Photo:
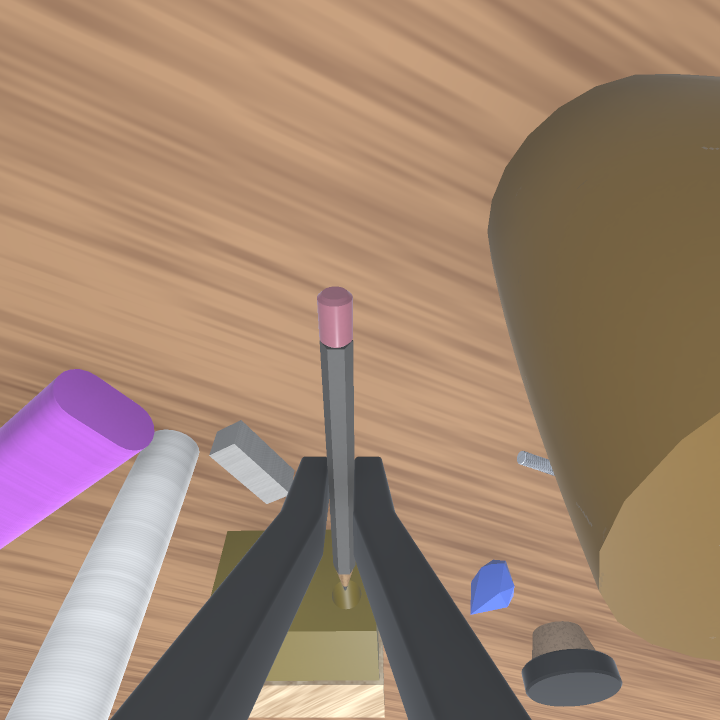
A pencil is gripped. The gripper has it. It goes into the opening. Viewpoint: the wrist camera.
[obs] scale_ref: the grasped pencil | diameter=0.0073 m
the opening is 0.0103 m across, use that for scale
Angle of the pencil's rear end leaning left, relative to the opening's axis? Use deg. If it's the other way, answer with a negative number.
-3
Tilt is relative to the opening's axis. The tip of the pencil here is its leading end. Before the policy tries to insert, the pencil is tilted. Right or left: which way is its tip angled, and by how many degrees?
Left, 3 degrees
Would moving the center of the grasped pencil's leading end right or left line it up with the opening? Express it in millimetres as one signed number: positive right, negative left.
0
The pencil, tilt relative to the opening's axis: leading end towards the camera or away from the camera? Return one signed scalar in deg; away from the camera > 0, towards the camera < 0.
1
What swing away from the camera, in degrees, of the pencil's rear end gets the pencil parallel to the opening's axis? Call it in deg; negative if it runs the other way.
1
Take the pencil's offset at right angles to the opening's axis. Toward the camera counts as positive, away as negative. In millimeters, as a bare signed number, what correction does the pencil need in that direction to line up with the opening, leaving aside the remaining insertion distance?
1
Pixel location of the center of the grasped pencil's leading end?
(345, 589)
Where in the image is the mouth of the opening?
(346, 594)
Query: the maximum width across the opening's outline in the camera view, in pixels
30 px
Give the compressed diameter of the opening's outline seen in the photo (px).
28 px
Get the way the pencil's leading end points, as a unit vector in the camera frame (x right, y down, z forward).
[0.00, 0.79, 0.61]
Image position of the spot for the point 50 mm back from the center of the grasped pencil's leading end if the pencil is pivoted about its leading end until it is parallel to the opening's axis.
(334, 500)
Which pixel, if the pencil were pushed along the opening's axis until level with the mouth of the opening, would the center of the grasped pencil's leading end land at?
(345, 590)
